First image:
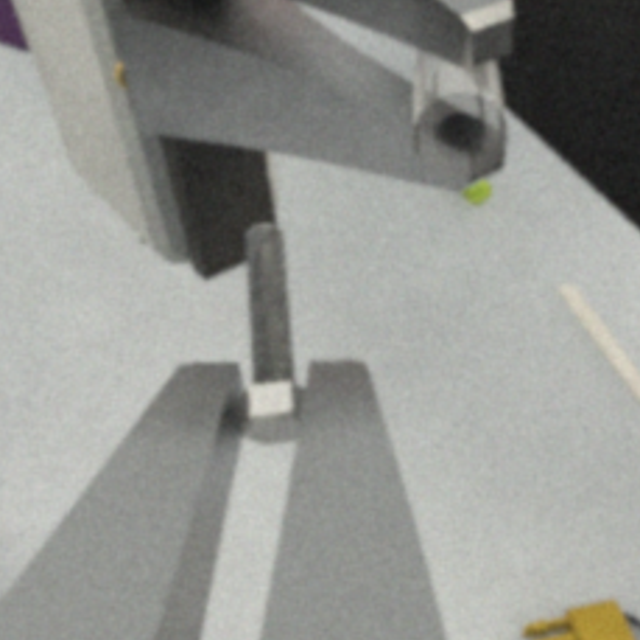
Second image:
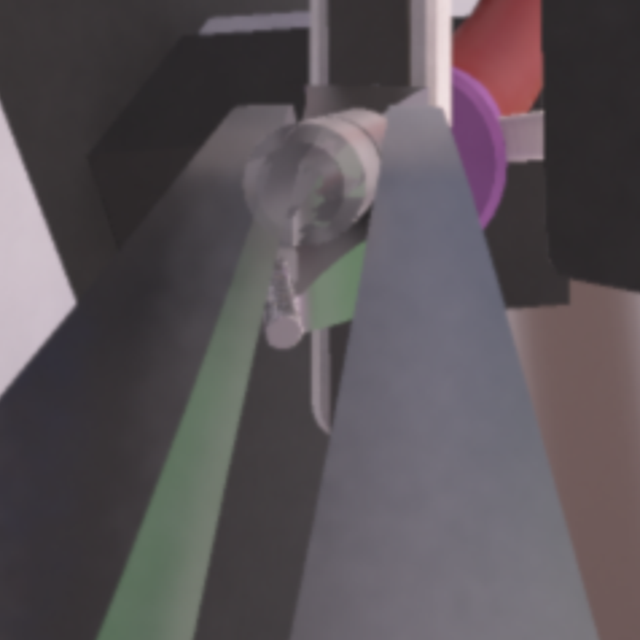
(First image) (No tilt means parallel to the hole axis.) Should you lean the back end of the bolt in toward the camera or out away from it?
toward
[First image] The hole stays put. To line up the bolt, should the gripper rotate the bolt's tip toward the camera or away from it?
Rotate the tip 18° away from the camera.
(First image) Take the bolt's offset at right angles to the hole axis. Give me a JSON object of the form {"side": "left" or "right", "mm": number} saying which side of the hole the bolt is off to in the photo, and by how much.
{"side": "left", "mm": 18.1}
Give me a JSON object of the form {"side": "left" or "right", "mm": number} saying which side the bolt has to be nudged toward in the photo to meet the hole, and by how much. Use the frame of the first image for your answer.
{"side": "right", "mm": 18.1}
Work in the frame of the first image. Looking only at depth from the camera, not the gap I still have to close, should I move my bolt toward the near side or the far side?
Toward the near side.
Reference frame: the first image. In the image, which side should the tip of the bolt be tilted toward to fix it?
Right
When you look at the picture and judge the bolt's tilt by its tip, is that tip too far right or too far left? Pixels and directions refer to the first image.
The tip is too far left.
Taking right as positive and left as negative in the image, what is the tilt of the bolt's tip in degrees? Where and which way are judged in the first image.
-11°
